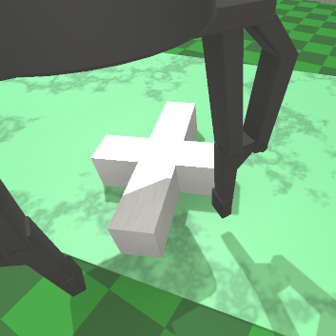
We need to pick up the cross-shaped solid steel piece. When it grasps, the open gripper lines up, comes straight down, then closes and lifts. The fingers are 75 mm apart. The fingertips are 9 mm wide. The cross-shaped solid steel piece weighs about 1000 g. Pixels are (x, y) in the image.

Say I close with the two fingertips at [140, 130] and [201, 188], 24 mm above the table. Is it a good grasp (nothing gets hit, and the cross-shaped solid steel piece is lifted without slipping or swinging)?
Yes
